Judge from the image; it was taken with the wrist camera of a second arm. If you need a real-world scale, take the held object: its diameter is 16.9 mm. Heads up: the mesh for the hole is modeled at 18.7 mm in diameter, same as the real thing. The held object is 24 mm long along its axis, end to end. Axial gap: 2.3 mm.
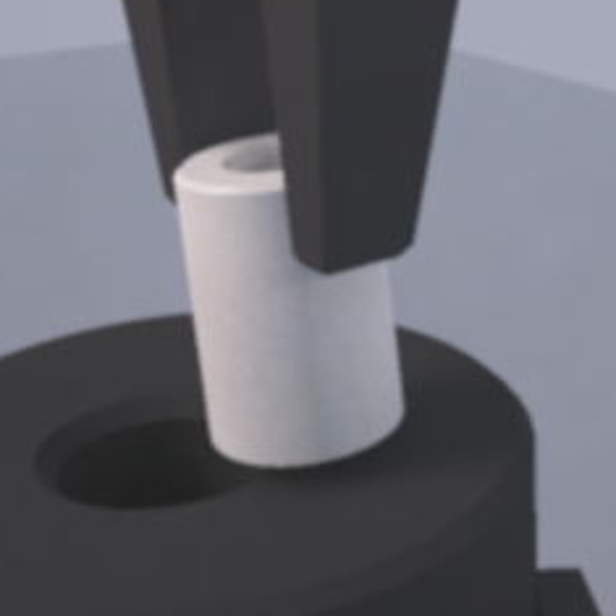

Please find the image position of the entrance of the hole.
[164, 445]

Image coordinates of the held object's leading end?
[307, 418]

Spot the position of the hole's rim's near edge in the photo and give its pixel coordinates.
[161, 496]

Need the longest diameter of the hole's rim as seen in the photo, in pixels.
216 px

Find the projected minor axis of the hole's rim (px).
94 px

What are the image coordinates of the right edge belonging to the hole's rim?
[270, 435]

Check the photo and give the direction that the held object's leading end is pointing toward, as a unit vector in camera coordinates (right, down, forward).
[0.10, 0.98, 0.19]

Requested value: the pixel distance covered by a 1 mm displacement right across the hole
11.6

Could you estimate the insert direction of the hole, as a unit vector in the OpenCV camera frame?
[0.03, 0.98, 0.19]

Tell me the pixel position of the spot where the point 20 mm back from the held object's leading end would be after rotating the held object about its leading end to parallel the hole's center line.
[297, 199]

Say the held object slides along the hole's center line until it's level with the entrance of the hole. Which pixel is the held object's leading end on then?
[308, 443]

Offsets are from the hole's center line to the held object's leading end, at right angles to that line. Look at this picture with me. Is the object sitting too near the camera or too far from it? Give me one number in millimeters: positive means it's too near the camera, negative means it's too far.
+2 mm

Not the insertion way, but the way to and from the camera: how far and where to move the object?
2 mm farther from the camera

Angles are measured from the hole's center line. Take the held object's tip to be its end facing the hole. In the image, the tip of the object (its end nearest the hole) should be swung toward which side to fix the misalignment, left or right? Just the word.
left

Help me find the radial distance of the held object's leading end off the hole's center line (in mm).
13 mm
